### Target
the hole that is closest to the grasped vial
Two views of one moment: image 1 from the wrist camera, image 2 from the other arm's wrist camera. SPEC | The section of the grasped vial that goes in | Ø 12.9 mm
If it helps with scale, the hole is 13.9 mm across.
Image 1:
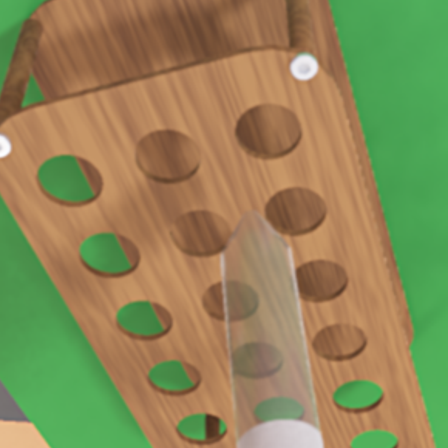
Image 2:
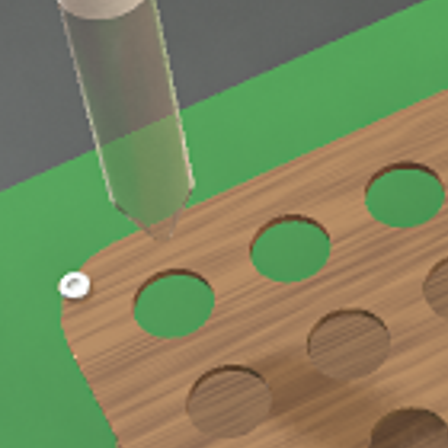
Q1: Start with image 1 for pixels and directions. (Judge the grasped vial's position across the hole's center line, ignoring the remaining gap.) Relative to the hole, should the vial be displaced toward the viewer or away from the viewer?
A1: Toward the viewer
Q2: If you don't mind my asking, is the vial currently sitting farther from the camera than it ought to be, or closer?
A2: farther
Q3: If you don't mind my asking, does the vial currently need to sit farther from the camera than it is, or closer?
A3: closer
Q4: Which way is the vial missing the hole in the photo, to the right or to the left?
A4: It's missing it to the left.
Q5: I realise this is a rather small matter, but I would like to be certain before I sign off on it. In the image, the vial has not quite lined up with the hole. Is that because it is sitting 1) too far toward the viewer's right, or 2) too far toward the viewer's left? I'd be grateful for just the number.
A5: 2
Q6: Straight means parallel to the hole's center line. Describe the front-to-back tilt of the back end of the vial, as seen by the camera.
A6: Leaning away from the camera
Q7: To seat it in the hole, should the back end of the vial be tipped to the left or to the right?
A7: left
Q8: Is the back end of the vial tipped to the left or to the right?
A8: right
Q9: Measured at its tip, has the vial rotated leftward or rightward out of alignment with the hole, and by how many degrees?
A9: Leftward, 4°
